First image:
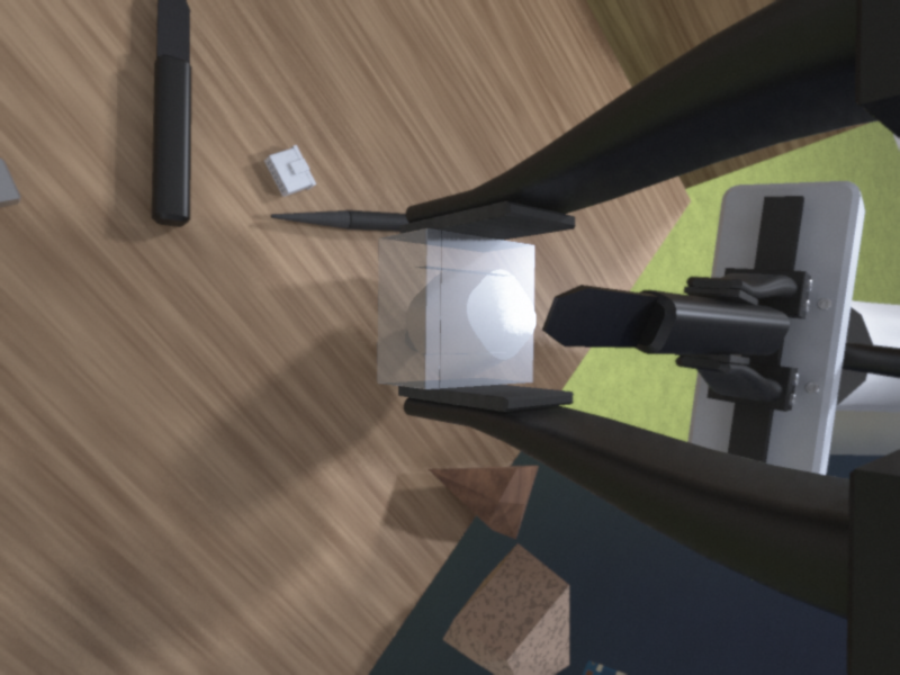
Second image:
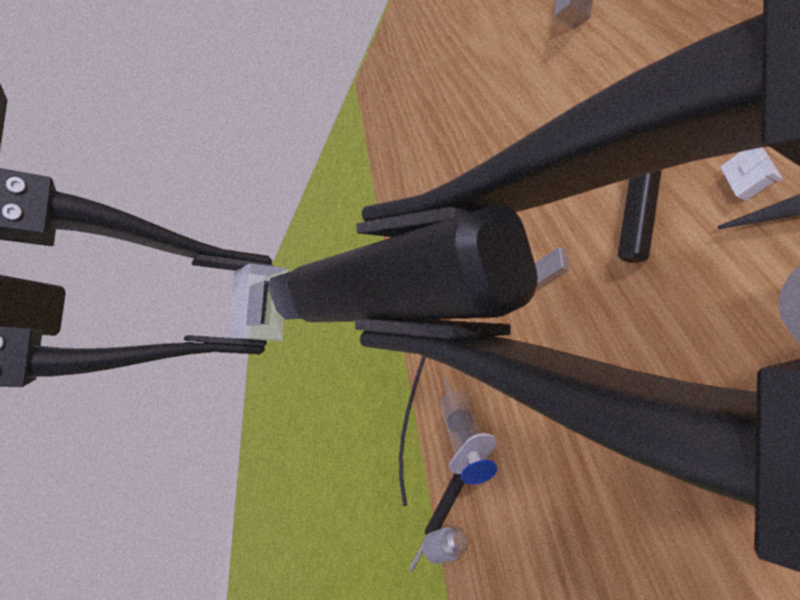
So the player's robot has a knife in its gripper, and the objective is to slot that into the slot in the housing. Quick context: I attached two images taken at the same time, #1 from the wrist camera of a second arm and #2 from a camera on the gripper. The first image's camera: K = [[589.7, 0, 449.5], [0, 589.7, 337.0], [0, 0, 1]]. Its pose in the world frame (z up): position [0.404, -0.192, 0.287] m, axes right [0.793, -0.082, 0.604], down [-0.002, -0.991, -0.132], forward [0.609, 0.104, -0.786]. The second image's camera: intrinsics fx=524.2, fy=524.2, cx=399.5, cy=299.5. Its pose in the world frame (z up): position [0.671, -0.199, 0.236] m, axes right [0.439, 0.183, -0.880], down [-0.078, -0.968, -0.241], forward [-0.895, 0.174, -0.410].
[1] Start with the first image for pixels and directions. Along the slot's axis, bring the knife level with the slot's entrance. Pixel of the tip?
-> (511, 312)

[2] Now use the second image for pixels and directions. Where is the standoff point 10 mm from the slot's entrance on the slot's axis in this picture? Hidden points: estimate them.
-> (274, 300)

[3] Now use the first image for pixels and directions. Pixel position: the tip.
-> (549, 314)

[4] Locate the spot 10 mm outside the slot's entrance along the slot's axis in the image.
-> (541, 316)

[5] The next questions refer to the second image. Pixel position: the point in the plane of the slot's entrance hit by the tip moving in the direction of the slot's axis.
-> (264, 301)

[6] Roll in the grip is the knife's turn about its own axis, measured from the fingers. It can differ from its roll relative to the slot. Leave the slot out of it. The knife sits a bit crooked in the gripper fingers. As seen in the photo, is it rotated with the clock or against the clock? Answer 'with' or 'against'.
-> against

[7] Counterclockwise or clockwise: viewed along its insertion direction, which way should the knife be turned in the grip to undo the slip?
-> It should be turned clockwise in the grip.

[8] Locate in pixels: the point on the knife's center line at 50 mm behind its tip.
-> (330, 289)

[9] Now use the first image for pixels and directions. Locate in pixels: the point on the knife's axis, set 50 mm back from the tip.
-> (669, 323)

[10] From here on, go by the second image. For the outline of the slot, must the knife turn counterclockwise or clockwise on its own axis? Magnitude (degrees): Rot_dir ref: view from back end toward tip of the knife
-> Clockwise, 25 degrees

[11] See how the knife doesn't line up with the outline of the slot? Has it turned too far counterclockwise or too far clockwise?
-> counterclockwise

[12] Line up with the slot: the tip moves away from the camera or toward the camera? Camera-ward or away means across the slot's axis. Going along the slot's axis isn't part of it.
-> Away

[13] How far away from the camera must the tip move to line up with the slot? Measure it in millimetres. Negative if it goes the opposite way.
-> 0.8

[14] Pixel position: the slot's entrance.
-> (266, 302)

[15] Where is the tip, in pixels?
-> (273, 298)

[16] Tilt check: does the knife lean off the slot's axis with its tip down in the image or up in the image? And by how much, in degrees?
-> Up, 1 degree

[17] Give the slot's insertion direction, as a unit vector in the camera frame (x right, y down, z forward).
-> [-0.49, 0.06, 0.87]

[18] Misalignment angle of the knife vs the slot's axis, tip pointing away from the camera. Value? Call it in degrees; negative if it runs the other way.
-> 0

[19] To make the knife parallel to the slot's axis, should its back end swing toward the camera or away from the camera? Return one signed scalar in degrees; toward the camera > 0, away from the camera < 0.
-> 0

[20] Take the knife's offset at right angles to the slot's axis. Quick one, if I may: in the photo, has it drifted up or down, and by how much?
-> Up, 0.7 mm

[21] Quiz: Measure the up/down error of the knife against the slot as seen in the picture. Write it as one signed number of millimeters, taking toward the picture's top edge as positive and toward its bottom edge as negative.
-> +0.7 mm

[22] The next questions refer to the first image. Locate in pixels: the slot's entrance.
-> (508, 314)
